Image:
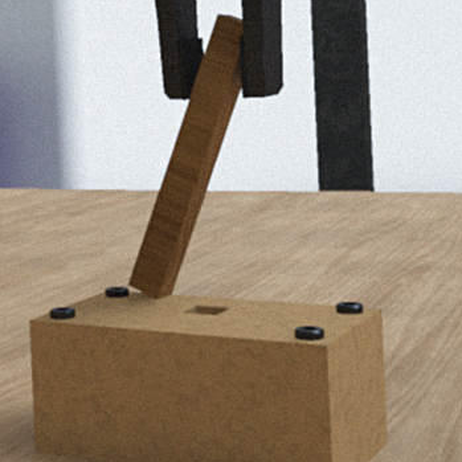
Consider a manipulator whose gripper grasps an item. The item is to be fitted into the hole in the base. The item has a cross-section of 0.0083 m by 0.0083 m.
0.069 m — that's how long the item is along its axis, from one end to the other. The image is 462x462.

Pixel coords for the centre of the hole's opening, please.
(205, 309)
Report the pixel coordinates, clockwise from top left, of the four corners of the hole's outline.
(180, 312), (196, 304), (231, 307), (215, 314)
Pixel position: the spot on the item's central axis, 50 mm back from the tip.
(214, 96)
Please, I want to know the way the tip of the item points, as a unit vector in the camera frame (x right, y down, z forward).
[-0.29, 0.94, 0.18]
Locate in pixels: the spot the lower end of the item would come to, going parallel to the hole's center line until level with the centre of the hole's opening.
(150, 297)
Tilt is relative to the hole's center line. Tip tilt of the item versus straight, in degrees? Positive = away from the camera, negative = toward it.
+8.6°
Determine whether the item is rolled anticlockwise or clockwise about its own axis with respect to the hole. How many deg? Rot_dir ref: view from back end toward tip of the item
0.0°
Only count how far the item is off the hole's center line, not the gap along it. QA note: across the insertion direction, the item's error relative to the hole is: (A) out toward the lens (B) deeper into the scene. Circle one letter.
B
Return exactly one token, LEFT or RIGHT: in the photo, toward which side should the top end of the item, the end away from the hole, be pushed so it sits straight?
LEFT
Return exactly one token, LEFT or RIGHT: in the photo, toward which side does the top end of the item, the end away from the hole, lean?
RIGHT
